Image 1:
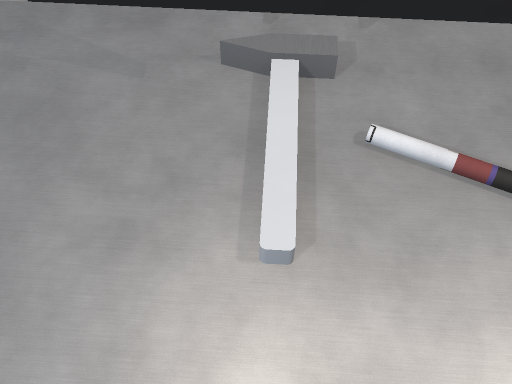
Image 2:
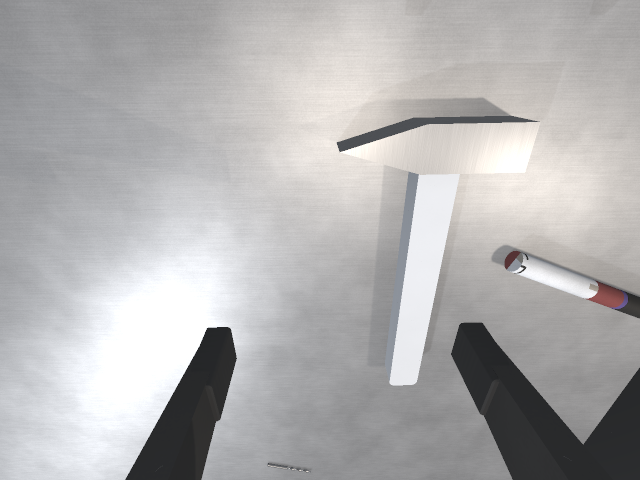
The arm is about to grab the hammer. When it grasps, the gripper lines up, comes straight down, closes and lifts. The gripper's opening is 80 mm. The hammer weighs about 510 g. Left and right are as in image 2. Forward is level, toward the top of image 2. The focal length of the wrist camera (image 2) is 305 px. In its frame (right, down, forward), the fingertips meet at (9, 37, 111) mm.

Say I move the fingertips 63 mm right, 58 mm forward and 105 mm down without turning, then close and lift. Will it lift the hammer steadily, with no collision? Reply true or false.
false

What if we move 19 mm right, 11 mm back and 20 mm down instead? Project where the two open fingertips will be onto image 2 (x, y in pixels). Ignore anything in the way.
(290, 326) and (472, 323)

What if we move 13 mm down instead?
(241, 317) and (440, 313)

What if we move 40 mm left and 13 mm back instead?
(132, 370) and (342, 365)

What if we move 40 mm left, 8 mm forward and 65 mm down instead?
(185, 239) and (334, 237)

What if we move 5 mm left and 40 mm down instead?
(242, 278) and (410, 275)

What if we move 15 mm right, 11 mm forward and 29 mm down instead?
(280, 271) and (466, 268)

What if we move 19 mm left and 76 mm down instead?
(230, 242) and (368, 240)

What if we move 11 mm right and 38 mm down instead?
(276, 280) and (445, 278)
